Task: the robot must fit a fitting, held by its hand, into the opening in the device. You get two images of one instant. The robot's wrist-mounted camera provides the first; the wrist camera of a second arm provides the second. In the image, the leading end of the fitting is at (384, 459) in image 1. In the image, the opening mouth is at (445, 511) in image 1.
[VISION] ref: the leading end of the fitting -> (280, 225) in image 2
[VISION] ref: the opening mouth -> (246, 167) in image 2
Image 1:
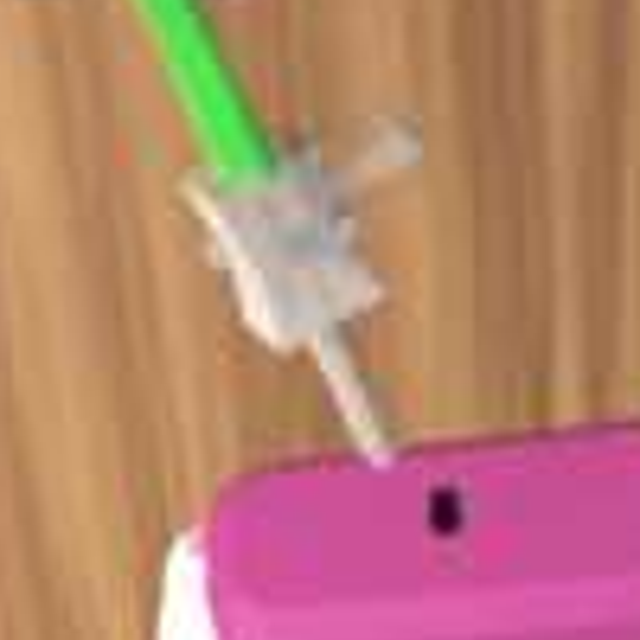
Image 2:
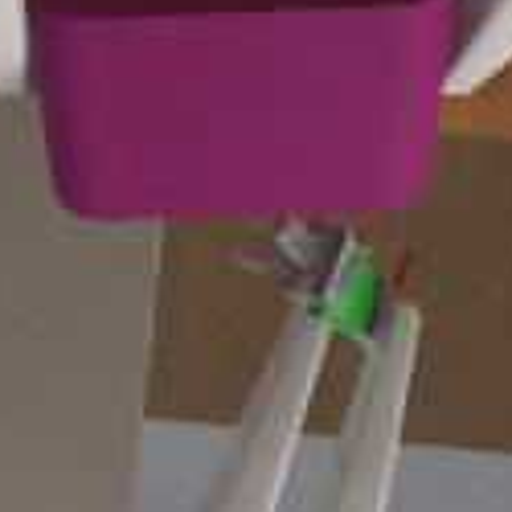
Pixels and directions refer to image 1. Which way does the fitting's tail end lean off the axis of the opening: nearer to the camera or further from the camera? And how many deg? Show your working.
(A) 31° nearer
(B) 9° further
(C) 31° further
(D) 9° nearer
If it were straight, the fitting would be seen about 35° from end-on
It's seen about 66° from end-on
Its tail end leans 66 - 35 = 31° further from the camera, so its tip points nearer to the camera
So: C

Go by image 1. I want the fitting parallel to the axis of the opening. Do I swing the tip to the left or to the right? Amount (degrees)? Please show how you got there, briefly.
Tip at (384, 459)
30 mm back along its center line: (189, 46)
If it were straight, that would be at (325, 153)
The difference has a component of 122.8 px to the left
At about 17.65 px/mm, that's 122.8 / 17.65 = 7.0 mm
Its tail end leans asin(7.0 / 30) = 13° that way, so its tip points to the right
So: 13° left
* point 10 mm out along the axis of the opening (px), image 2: (247, 241)
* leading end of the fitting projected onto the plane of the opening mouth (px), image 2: (281, 168)
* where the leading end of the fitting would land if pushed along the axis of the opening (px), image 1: (396, 520)
